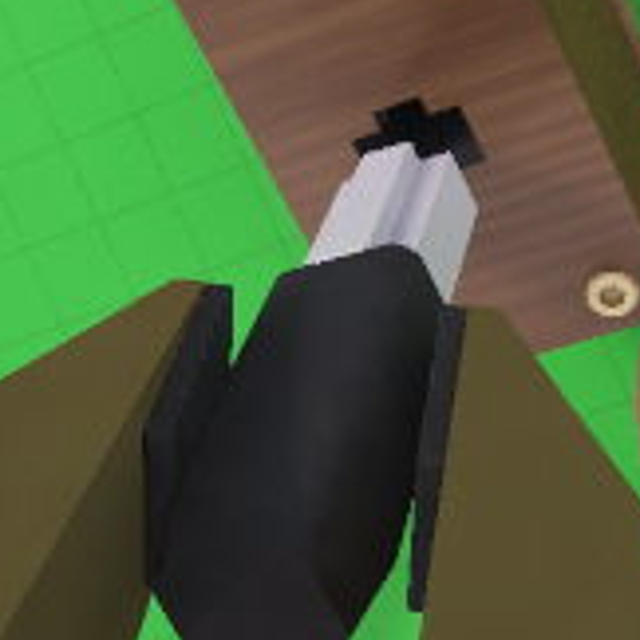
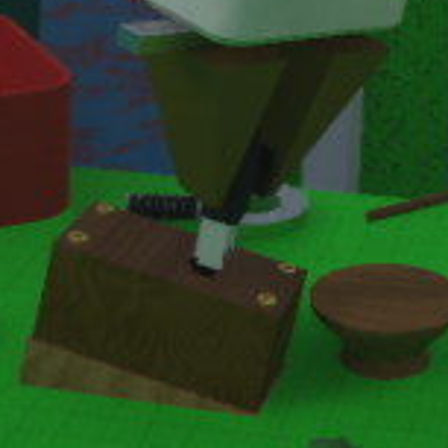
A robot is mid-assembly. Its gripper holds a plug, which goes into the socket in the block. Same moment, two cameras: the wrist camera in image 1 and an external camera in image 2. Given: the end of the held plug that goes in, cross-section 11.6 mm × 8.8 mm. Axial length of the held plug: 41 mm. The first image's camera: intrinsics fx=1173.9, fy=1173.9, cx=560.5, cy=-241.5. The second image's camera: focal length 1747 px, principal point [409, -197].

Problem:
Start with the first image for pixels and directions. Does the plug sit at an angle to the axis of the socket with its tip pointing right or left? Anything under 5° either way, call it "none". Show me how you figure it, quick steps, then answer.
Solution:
Tip at [410, 193]
30 mm back along its center line: [308, 459]
If it were straight, that would be at [333, 459]
The difference has a component of 24.6 px left
At about 13.87 px/mm, that's 24.6 / 13.87 = 1.8 mm
Its tail end leans asin(1.8 / 30) = 3° that way, so its tip points right
Final answer: none

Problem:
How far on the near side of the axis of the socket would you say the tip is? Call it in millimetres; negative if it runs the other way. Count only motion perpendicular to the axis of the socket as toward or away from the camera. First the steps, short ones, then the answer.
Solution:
The first image: tip at [410, 193], socket at [419, 151]
The second image: tip at [214, 258], socket at [207, 266]
Let g be the gap along the axis, d the offset away from the first image's camera, and s the offset to the right in the first image
s ≈ 0.4 mm
In the first image it looks 4.0 mm out along the axis: 0.59 g + 0.81 d = 4.0
In the second image it looks 2.7 mm out along the axis: 0.89 g - 0.35 d + 0.29 s = 2.7
Solving: g = 3.8 mm, d = 2.2 mm
Final answer: -2.2

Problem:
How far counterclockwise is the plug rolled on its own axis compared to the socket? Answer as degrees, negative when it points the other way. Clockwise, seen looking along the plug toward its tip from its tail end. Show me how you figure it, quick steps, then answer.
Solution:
Across its tip, its midline runs from [357, 208] to [464, 179]
Matched to the socket, that would run from [357, 209] to [464, 178]
So it's rolled about 1° clockwise
Final answer: -1

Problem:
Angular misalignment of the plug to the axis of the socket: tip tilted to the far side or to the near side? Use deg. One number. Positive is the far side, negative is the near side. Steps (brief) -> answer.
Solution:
If it were straight, the plug would be seen about 38° from end-on
It's seen about 40° from end-on
Its tail end leans 40 - 38 = 2° to the far side, so its tip points to the near side
Final answer: -2
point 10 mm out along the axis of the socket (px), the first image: [399, 217]
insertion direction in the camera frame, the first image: [0.06, -0.28, 0.96]
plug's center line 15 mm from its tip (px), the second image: [224, 212]
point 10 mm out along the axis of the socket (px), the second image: [214, 235]
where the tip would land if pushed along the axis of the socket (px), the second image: [212, 269]
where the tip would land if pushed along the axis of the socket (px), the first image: [417, 170]

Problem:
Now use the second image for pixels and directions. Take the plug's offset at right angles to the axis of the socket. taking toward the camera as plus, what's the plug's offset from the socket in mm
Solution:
+1.4 mm

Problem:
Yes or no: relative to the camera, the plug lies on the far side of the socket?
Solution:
No
